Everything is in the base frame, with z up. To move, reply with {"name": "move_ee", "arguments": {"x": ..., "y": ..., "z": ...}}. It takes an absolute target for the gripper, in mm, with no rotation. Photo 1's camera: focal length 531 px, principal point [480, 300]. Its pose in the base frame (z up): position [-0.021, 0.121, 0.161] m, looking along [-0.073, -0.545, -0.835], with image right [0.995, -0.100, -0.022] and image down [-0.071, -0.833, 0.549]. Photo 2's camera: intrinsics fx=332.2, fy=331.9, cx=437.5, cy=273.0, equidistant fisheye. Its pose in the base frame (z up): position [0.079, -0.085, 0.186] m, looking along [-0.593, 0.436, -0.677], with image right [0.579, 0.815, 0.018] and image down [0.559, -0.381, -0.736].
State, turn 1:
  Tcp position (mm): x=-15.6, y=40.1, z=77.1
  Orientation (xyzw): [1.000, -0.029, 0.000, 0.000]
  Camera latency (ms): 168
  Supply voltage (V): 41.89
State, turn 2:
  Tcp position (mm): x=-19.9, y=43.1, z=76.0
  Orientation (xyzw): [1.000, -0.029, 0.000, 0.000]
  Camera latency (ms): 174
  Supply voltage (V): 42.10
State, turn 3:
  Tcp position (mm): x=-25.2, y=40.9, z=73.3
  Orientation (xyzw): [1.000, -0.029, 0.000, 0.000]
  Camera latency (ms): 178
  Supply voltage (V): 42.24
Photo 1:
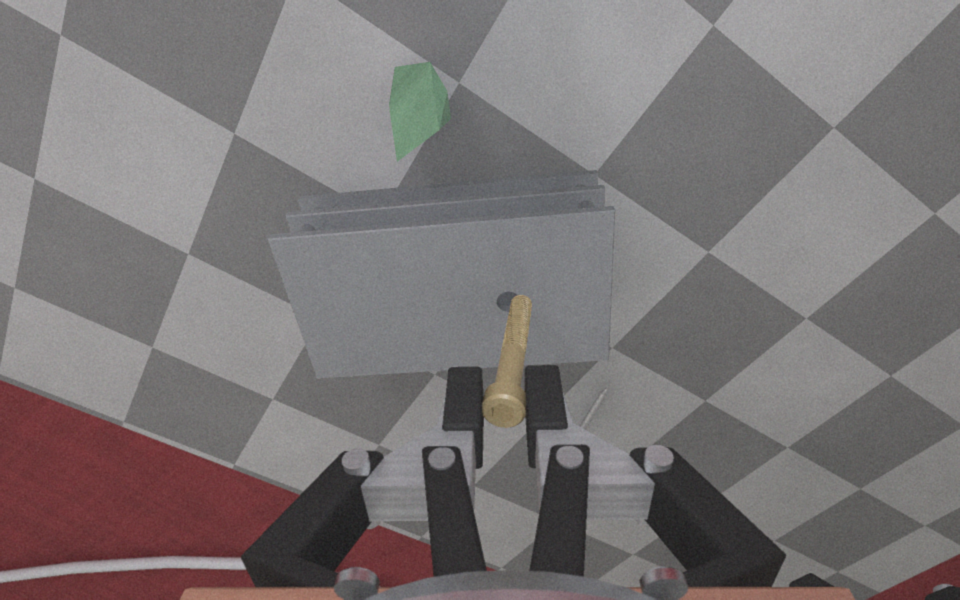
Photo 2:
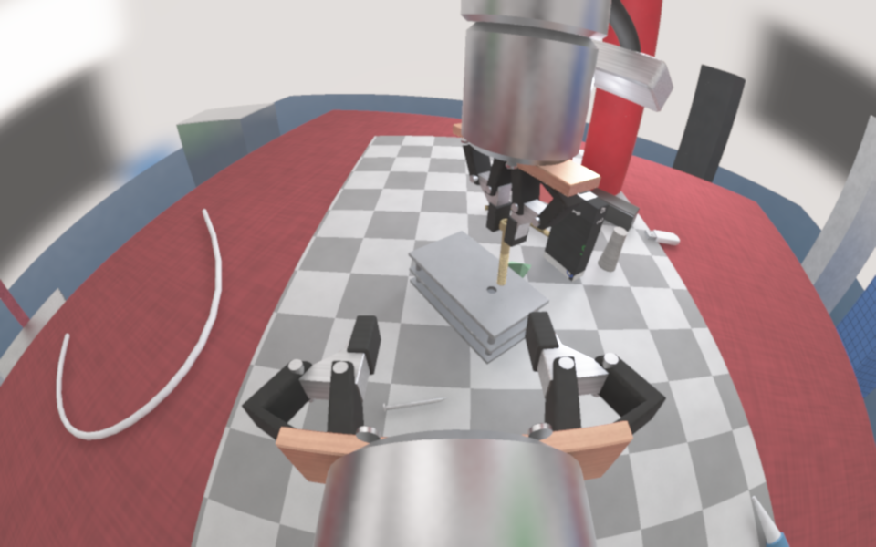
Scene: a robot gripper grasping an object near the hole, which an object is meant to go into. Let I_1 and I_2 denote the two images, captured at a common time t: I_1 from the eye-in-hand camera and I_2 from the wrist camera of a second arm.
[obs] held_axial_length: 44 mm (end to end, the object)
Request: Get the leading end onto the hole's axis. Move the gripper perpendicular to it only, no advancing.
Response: {"name": "move_ee", "arguments": {"x": -28.9, "y": 37.2, "z": 73.3}}
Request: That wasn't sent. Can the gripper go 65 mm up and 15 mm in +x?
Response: {"name": "move_ee", "arguments": {"x": -10.2, "y": 40.9, "z": 138.3}}
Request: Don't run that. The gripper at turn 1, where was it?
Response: x=-15.6, y=40.1, z=77.1
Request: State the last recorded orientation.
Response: [1.000, -0.029, 0.000, 0.000]
